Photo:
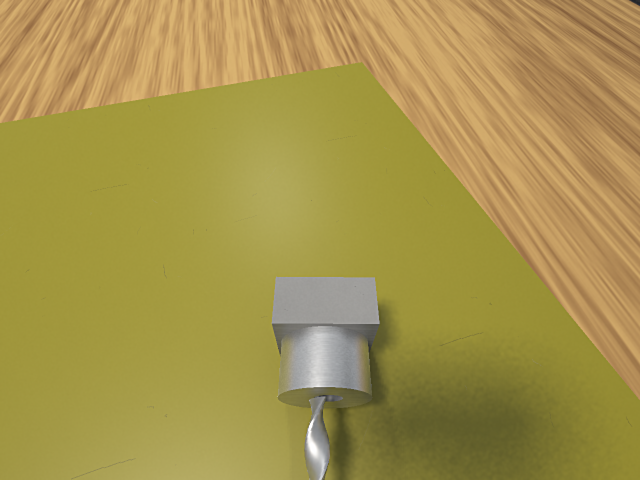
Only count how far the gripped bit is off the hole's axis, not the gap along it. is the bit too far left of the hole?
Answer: yes
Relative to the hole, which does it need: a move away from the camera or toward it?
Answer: away
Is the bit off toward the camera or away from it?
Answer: toward
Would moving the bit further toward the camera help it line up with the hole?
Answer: No
